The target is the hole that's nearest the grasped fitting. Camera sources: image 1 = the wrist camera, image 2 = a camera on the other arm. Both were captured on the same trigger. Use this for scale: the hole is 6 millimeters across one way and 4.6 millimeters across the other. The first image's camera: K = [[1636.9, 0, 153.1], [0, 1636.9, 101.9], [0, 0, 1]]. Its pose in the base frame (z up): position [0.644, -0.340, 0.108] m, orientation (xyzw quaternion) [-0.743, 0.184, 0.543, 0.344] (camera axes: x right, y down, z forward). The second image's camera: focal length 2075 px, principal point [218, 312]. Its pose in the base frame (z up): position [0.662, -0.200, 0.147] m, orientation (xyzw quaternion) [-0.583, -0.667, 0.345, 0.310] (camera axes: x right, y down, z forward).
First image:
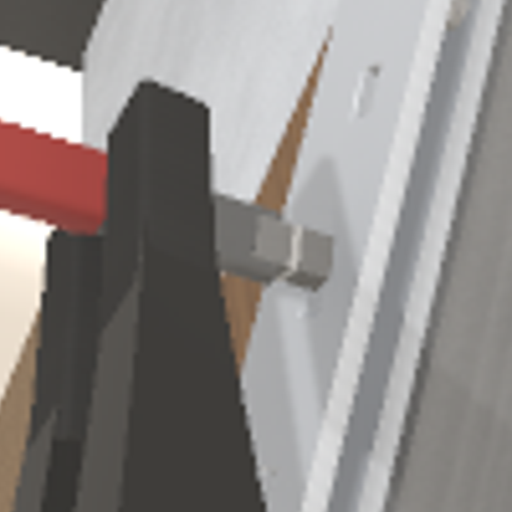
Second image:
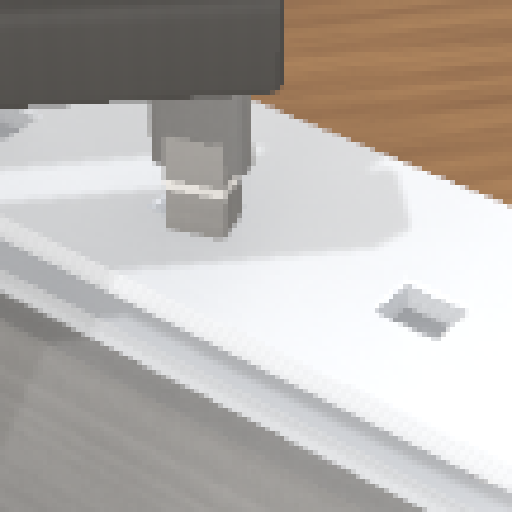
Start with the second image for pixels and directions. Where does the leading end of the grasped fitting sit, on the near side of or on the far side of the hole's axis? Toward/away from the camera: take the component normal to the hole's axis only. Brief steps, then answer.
The second image: tip at [204, 223], hole at [194, 205]
The first image: tip at [325, 264], hole at [315, 288]
Let g be the gap along the axis, d the offset away from the second image's camera, and s the offset to the right in the second image
s ≈ 0.7 mm
In the second image it looks -1.6 mm out along the axis: 0.81 g + 0.58 d = -1.6
In the first image it looks -2.9 mm across the axis (down is positive): 0.79 d - 0.62 s = -2.9
Solving: g = 0.3 mm, d = -3.1 mm
So: Near side
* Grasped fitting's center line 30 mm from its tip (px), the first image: [75, 187]
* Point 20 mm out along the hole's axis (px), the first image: [154, 234]
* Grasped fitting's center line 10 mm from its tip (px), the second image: [200, 122]
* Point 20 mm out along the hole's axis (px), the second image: [182, 3]
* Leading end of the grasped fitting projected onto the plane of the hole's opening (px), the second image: [204, 226]
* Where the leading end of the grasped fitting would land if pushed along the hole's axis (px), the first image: [327, 265]
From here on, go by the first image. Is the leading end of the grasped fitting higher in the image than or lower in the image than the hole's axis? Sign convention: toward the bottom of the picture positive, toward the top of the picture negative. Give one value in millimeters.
-2.9
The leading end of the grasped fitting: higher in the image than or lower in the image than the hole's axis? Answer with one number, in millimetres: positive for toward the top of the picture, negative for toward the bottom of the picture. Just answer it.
2.9
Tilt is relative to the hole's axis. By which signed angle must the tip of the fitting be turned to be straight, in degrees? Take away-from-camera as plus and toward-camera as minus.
+2°
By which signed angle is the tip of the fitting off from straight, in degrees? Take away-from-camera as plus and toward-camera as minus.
-2°
